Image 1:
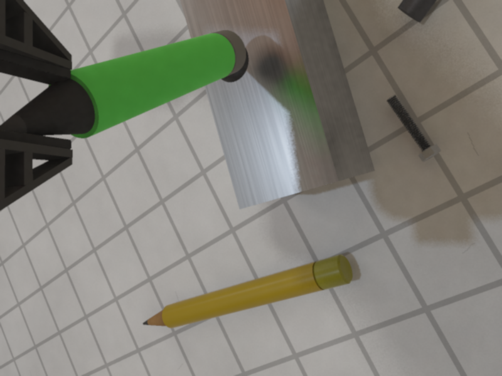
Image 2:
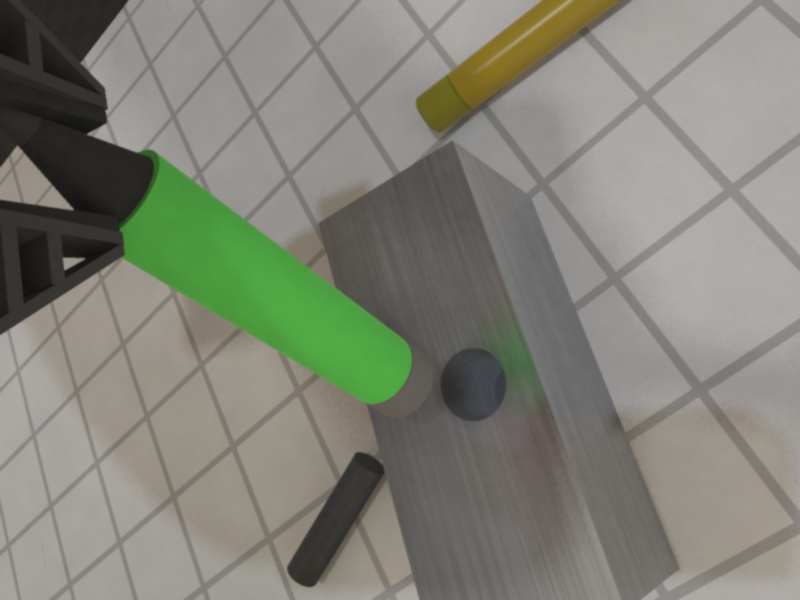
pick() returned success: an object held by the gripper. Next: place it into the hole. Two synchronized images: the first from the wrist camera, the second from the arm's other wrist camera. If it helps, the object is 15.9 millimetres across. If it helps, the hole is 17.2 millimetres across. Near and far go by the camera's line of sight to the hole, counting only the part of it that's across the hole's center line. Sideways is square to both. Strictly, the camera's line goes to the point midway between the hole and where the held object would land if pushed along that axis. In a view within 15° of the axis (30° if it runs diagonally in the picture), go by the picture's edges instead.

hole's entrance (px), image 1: (231,61)
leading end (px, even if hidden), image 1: (228,51)
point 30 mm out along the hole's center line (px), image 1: (185,49)
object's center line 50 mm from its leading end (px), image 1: (143,81)
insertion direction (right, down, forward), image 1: [0.50, -0.10, 0.86]
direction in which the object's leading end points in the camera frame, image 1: [0.44, -0.41, 0.80]
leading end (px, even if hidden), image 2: (404,385)
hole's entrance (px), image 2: (472,384)
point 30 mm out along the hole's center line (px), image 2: (403,376)
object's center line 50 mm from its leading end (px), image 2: (246,278)
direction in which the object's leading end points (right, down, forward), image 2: [0.55, 0.46, 0.70]
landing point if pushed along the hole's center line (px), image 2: (439,388)
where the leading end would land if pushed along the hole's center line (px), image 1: (249,57)
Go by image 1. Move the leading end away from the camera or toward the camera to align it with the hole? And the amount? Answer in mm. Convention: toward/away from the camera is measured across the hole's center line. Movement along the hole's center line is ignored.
away, 8.4 mm
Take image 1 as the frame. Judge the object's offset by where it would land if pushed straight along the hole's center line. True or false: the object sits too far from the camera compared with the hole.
False
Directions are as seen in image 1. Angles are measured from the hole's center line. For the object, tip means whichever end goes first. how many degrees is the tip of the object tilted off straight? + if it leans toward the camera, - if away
-8.2°
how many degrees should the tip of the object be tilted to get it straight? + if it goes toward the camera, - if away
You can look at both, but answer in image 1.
+8.2°
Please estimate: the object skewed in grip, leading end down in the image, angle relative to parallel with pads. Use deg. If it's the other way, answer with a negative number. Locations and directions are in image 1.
-26.4
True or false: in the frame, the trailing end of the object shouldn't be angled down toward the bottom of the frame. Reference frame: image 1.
True
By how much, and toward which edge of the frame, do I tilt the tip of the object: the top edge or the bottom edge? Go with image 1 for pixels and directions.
16.8° toward the bottom edge
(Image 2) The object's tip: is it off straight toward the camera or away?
Toward, by 5.3°.
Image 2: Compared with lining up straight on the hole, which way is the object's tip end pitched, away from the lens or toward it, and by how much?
Toward the lens, 5.3°
